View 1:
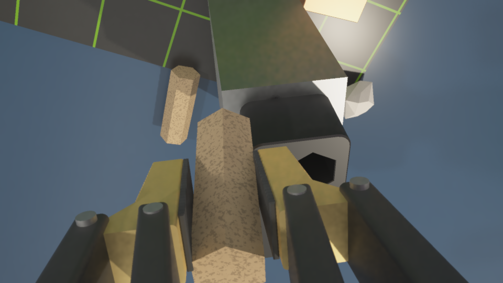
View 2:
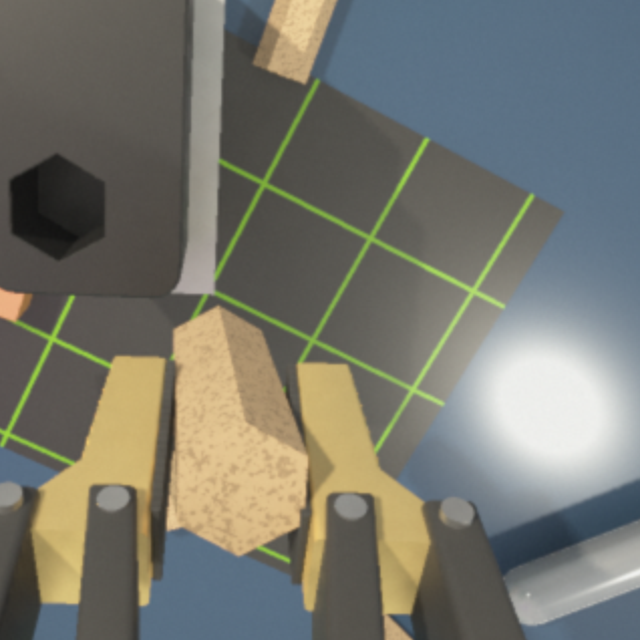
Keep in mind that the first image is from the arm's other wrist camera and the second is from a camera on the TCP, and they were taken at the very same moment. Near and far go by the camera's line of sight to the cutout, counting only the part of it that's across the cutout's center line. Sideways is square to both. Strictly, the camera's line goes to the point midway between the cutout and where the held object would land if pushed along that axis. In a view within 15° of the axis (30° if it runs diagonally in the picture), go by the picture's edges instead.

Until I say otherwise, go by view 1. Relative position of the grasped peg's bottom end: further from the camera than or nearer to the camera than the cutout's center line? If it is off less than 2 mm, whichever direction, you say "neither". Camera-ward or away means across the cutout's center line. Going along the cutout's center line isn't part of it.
Nearer

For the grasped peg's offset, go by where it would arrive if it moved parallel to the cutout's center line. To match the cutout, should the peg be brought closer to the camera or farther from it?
Farther

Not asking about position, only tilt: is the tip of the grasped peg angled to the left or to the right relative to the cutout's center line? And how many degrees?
4 degrees right

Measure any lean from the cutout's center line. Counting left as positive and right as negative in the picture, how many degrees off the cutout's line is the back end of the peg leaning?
4°

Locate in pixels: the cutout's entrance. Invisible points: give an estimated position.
(311, 173)

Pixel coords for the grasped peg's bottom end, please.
(224, 132)

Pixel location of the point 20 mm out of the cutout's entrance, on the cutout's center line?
(324, 208)

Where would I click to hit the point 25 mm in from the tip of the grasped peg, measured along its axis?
(226, 179)

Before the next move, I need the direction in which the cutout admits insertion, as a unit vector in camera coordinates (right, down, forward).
[-0.13, -0.61, 0.78]

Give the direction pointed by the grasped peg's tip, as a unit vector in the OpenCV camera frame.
[-0.07, -0.62, 0.78]

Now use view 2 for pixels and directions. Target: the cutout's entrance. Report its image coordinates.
(57, 209)

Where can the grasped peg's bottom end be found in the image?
(217, 353)

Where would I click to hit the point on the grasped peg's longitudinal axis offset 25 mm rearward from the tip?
(225, 399)

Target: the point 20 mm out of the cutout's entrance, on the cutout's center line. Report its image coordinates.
(36, 227)

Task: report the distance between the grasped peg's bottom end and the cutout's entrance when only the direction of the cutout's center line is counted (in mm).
3.5

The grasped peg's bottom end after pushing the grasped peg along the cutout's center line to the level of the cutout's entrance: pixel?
(217, 348)

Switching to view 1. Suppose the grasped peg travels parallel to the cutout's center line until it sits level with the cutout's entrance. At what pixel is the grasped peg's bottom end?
(224, 126)
